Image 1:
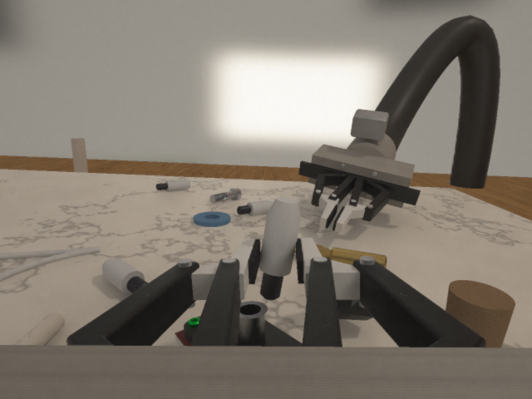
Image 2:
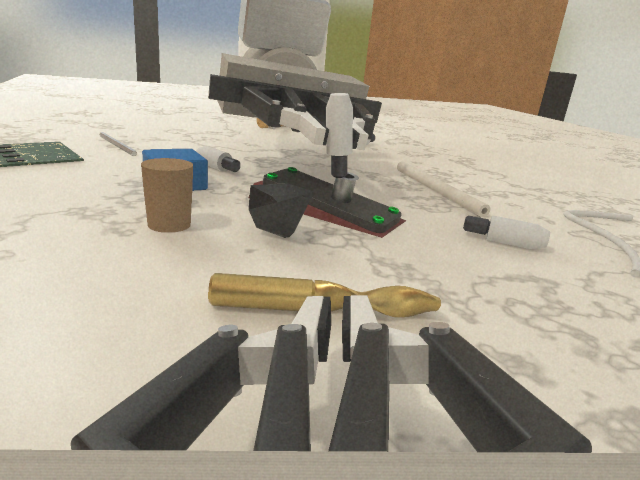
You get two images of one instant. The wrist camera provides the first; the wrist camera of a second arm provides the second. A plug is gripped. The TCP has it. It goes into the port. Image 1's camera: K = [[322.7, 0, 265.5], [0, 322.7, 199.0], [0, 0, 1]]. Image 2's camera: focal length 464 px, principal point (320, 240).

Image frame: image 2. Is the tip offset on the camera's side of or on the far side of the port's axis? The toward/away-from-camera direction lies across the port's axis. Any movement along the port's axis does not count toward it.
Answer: camera's side

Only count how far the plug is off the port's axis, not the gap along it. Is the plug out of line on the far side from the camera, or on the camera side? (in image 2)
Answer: On the camera side, 10.8 mm.

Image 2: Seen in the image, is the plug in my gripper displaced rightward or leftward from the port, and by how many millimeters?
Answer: Leftward, 4.1 mm

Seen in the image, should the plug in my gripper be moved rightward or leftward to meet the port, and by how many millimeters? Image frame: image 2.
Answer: Rightward, 4.1 mm
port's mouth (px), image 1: (250, 309)
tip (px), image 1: (269, 296)
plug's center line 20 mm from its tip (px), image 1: (276, 255)
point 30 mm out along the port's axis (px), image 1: (246, 242)
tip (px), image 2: (339, 176)
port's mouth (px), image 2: (346, 175)
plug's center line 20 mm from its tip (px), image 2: (339, 141)
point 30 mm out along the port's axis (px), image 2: (358, 125)
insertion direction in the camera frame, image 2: [-0.20, 0.88, 0.44]
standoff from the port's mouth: 1.9 mm
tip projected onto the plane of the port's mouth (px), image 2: (338, 179)
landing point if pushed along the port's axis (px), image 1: (269, 300)

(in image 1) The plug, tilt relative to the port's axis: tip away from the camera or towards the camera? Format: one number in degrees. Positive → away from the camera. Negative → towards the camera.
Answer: 5

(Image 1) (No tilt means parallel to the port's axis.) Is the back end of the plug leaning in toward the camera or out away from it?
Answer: toward
